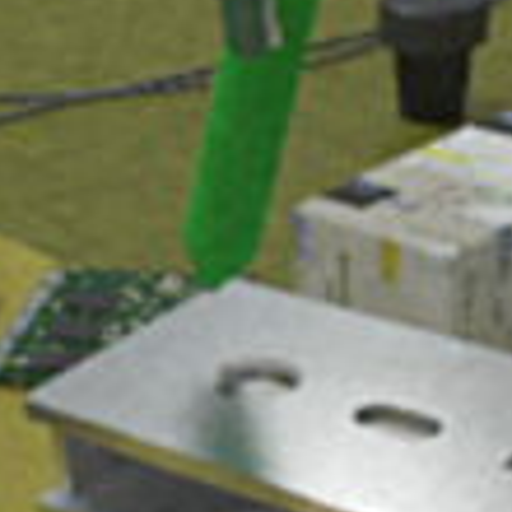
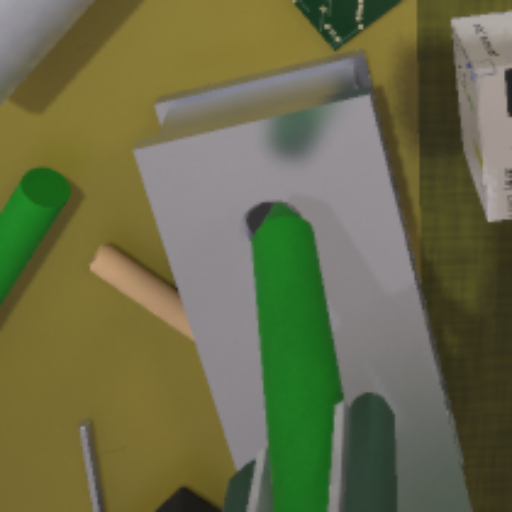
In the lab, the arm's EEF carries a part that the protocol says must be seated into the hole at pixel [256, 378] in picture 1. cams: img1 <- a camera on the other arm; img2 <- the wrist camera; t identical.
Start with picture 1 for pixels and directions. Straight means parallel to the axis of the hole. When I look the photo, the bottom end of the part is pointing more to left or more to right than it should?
left

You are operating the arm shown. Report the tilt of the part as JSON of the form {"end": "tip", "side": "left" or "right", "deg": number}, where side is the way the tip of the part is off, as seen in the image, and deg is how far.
{"end": "tip", "side": "left", "deg": 15}

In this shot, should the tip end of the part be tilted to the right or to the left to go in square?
It should be tilted to the right.

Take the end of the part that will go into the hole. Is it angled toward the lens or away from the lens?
Away from the lens

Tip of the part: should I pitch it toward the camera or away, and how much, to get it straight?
Toward, 3°

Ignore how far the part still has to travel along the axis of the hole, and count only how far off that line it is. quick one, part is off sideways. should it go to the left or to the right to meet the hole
to the right

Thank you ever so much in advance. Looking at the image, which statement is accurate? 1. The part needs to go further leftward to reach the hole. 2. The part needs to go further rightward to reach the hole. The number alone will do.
2

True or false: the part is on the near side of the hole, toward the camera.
False
